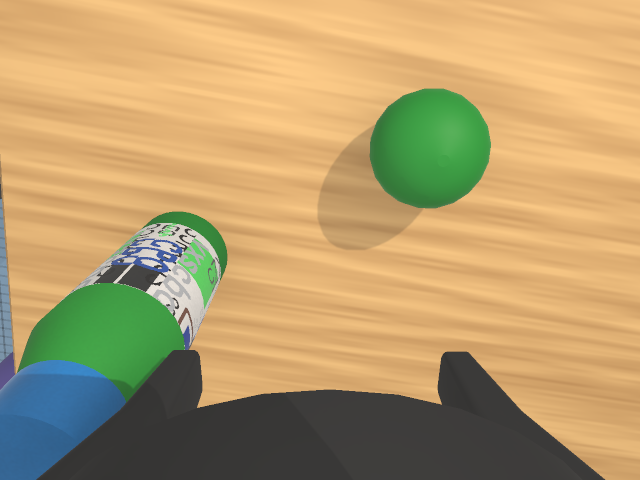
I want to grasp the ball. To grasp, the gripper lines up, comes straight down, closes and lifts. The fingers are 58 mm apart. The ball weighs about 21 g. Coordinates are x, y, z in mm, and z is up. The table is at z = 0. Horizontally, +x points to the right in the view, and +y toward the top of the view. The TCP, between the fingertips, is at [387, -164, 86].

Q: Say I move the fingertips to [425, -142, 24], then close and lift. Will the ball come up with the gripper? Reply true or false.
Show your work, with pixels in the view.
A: Open fingertips: [346, 209] and [509, 211]
Their height above the table: 24 mm
Way in: clear.
The fingers overlap it by 10 mm from their tips.
They only catch its edge, so the first finger pushes it aside.
Answer: false
